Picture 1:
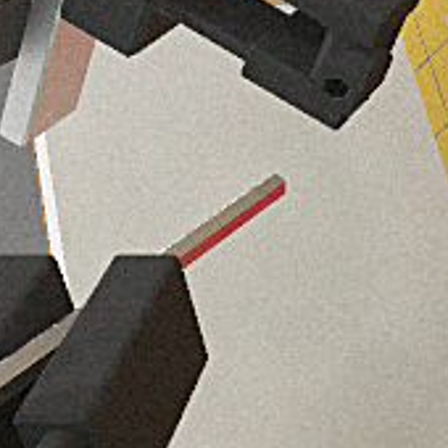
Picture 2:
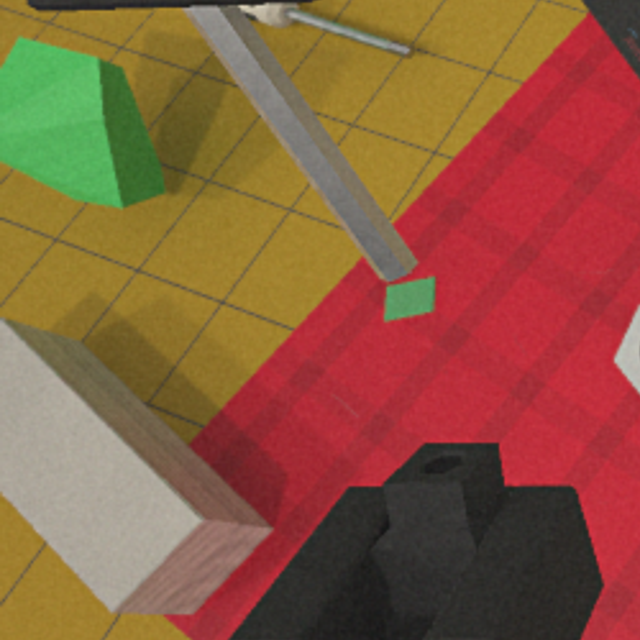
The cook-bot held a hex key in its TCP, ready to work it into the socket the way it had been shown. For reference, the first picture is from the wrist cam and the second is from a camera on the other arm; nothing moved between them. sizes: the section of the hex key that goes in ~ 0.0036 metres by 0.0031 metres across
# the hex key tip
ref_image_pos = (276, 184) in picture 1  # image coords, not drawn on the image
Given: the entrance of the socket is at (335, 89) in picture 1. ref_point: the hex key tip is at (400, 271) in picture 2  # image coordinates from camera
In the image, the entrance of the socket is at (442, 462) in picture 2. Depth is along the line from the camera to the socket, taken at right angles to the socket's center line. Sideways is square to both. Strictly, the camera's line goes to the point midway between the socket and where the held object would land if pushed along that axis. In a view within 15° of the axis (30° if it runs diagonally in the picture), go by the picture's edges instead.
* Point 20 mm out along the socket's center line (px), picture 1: (289, 177)
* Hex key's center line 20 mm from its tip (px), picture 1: (182, 252)
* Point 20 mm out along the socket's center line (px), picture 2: (412, 288)
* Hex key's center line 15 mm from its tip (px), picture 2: (312, 148)
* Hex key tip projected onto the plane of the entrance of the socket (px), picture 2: (434, 468)
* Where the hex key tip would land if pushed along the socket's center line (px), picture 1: (329, 86)
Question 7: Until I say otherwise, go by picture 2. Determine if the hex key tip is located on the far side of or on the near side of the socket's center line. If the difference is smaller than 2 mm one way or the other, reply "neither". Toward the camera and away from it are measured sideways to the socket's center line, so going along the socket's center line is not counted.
neither
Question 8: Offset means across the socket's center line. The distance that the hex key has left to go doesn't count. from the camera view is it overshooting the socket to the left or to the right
to the left
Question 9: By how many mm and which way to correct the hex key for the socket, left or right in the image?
1 mm right
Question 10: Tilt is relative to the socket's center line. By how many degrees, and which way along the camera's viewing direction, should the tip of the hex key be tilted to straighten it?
7° toward the camera
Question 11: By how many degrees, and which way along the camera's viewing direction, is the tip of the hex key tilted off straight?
7° away from the camera
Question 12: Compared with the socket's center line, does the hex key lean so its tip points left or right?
Right
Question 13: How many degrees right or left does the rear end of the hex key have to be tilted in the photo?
20° right.
